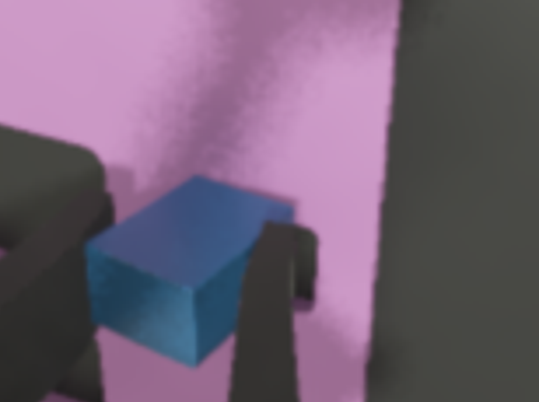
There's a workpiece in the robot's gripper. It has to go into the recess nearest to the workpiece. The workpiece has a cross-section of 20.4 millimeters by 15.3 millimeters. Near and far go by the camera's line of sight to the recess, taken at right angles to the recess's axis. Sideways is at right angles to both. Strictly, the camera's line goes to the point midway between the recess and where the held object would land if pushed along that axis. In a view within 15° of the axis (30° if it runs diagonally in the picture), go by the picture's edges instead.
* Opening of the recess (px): (251, 260)
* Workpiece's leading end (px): (243, 226)
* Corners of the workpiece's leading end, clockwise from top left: (194, 172), (296, 206), (293, 280), (194, 244)
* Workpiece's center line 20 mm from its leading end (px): (177, 277)
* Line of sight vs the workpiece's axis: 43 degrees
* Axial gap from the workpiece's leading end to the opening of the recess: 2.5 mm
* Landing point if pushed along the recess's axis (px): (247, 220)

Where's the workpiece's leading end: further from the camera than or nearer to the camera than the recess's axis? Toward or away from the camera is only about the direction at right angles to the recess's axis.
Nearer

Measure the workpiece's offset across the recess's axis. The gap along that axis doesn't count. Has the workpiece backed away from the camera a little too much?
No
